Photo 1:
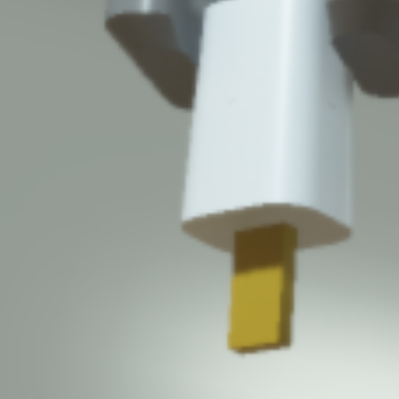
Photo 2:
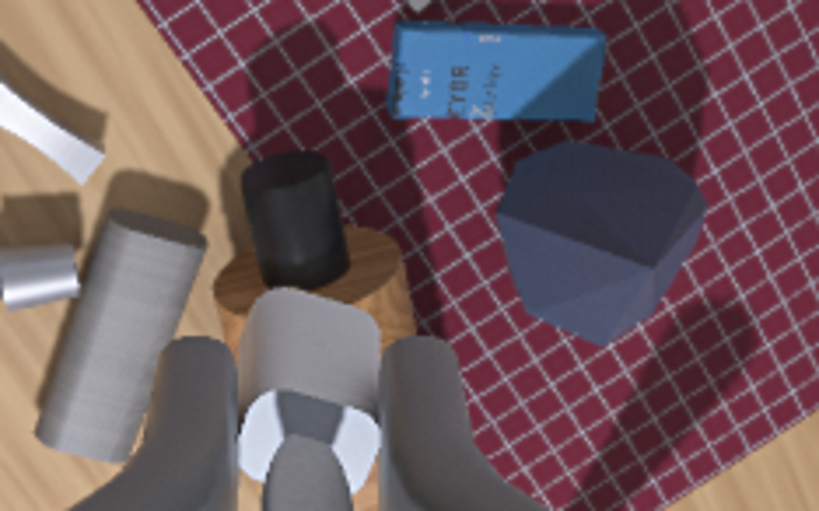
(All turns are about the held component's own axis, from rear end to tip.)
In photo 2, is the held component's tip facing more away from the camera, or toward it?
Away
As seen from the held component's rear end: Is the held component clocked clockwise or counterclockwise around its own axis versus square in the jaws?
Clockwise
